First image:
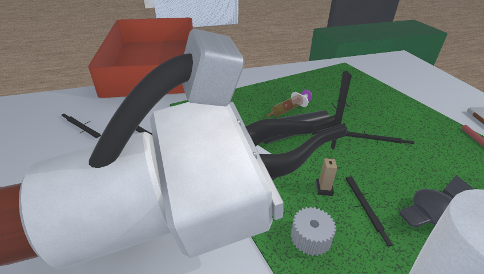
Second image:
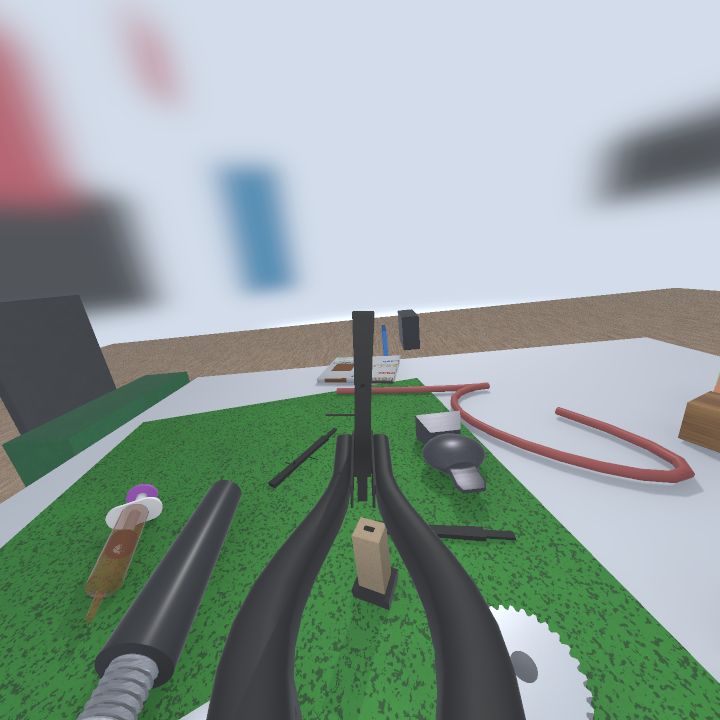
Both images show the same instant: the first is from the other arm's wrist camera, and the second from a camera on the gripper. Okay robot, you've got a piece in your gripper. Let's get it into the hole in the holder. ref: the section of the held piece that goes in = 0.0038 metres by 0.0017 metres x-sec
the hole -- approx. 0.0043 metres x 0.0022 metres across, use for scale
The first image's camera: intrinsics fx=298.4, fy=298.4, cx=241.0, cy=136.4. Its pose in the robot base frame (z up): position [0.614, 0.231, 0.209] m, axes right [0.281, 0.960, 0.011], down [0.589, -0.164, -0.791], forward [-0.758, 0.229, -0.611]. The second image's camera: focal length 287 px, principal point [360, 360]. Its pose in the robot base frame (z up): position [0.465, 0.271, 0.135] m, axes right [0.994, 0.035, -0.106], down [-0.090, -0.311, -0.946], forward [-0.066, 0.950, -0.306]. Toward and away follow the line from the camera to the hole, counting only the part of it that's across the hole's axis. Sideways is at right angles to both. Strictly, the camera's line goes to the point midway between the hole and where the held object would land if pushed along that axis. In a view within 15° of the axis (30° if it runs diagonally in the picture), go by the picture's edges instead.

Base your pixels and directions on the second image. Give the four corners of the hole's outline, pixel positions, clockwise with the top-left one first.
[365, 525], [375, 527], [373, 532], [363, 529]
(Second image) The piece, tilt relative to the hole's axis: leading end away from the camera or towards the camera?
away
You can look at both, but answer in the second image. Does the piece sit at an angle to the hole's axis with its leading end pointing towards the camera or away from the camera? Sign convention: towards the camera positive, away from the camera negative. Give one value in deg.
-8
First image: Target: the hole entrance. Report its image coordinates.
[330, 162]
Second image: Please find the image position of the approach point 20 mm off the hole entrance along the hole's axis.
[363, 488]
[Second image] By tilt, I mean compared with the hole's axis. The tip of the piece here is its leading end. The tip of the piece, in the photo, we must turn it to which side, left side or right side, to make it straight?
right
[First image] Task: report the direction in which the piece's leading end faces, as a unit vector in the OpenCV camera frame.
[0.09, 0.69, 0.72]
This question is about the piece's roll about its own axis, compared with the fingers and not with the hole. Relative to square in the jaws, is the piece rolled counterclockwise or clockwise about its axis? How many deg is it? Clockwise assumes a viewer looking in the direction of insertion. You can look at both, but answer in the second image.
Unclear from this view: probably between 6° clockwise and 24° counterclockwise. I'd look again from closer, or from another side.
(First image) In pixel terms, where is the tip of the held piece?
[332, 148]
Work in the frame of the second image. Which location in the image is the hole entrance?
[369, 528]
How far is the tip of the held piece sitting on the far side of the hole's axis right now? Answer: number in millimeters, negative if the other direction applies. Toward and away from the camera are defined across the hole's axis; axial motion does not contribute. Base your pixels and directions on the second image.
-1.1
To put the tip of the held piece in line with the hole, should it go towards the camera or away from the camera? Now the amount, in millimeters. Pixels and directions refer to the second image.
away, 1.1 mm
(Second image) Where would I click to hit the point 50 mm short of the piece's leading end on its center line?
[362, 385]
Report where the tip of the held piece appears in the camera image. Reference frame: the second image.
[362, 499]
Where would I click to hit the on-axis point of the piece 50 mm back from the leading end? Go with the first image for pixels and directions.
[341, 100]
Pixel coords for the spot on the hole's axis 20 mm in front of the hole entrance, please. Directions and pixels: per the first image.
[335, 144]
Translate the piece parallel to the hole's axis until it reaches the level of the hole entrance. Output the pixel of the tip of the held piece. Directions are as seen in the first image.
[328, 162]
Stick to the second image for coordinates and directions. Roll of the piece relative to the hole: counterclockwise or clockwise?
counterclockwise
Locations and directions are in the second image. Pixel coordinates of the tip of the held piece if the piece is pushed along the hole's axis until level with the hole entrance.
[366, 531]
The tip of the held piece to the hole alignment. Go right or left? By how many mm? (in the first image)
right, 1.6 mm
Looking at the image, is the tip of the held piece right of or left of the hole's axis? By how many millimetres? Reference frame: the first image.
left, 1.6 mm
